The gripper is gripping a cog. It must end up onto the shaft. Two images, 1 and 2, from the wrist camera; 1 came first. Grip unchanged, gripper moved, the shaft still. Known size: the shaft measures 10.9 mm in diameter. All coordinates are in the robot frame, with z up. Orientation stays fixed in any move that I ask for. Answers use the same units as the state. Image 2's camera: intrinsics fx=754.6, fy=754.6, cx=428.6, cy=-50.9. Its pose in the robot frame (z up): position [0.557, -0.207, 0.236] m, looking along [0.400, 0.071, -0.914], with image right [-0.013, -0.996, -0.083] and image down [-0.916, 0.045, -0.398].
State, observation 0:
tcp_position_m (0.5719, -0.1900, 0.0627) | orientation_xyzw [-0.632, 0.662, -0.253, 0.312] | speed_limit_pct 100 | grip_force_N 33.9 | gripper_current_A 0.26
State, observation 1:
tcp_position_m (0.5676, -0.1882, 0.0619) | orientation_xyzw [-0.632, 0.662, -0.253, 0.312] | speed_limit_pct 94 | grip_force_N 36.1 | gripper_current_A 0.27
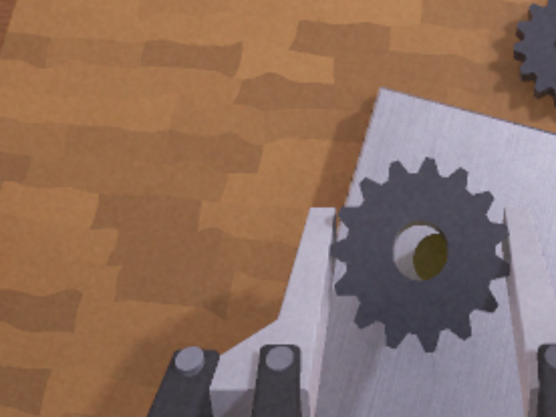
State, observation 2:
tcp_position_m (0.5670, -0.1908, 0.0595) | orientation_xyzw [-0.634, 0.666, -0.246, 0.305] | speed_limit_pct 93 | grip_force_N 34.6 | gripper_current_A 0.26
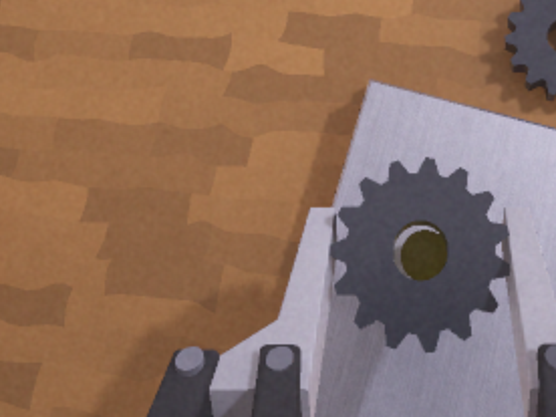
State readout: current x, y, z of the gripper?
(0.5670, -0.1908, 0.0595)
